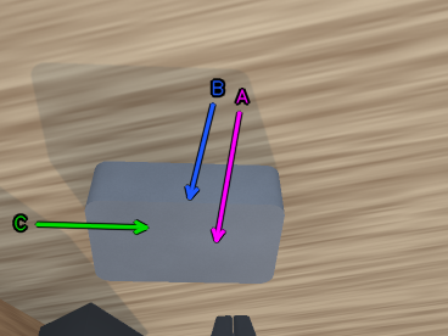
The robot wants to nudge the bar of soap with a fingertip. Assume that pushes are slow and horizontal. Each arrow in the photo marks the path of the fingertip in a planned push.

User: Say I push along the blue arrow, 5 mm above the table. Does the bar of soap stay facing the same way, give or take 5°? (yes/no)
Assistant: yes
